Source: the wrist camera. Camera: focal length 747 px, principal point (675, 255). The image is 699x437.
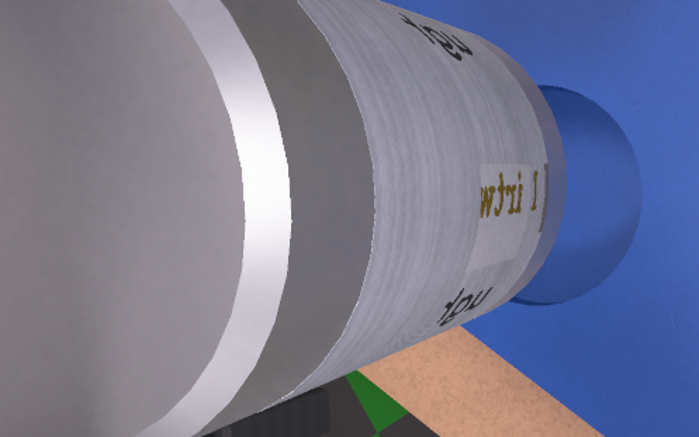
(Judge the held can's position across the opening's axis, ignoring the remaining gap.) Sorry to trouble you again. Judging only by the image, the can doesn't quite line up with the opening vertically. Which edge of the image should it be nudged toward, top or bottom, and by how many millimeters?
Bottom, 1.0 mm
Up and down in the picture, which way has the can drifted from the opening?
Up
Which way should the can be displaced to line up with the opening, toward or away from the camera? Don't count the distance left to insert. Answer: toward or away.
away
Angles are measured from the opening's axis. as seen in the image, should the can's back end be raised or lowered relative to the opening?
it should be raised.
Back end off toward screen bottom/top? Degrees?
Toward screen bottom, 5°
